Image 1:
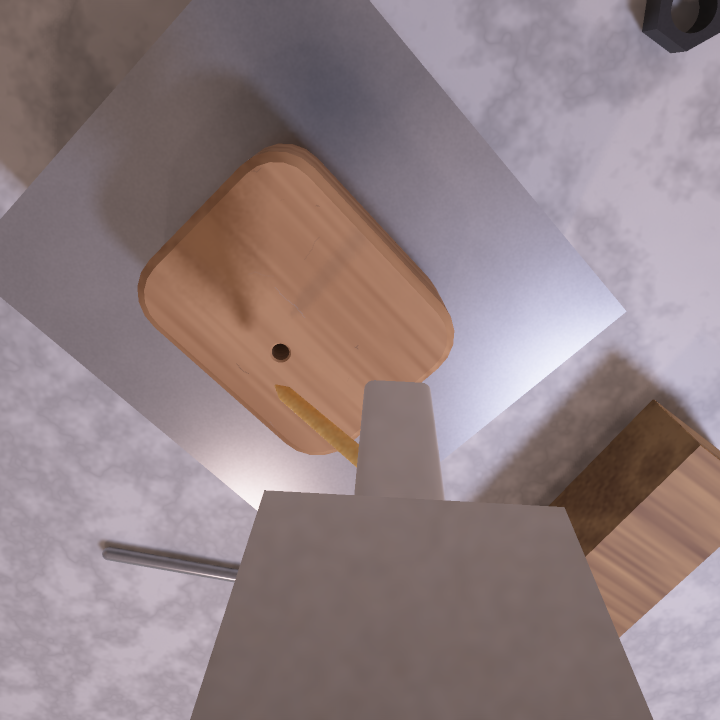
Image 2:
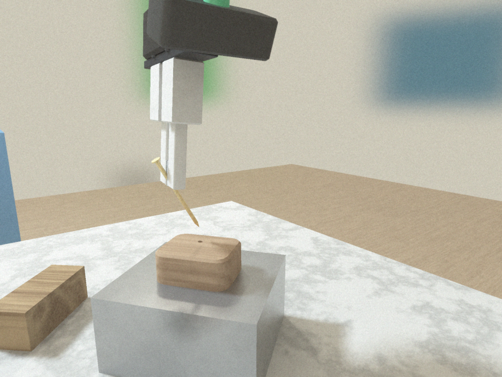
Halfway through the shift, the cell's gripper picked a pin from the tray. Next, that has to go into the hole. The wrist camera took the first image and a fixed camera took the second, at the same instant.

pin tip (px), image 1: (275, 385)
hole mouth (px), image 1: (280, 352)
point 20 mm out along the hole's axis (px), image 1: (272, 391)
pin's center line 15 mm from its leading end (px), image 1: (310, 415)
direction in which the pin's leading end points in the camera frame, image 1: [-0.52, -0.33, 0.79]
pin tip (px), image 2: (199, 226)
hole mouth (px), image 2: (200, 241)
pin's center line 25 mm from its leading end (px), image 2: (183, 202)
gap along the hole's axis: 11.4 mm
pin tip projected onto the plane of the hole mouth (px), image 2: (199, 240)
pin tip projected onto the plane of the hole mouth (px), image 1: (280, 363)
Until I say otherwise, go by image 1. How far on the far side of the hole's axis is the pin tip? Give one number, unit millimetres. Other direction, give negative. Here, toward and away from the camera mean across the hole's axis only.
2.5
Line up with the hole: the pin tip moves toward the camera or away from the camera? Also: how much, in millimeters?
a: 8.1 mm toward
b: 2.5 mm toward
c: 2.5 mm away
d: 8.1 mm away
b
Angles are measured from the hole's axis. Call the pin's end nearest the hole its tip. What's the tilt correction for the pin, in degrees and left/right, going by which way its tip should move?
28° right
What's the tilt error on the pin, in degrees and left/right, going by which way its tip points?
28° left
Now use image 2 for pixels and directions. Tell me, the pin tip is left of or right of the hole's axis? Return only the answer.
left
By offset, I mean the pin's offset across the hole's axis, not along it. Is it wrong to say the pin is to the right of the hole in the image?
Yes
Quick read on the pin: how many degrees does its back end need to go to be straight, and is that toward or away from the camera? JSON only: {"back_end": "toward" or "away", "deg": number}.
{"back_end": "away", "deg": 11}
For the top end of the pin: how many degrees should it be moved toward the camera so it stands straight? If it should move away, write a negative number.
-11°
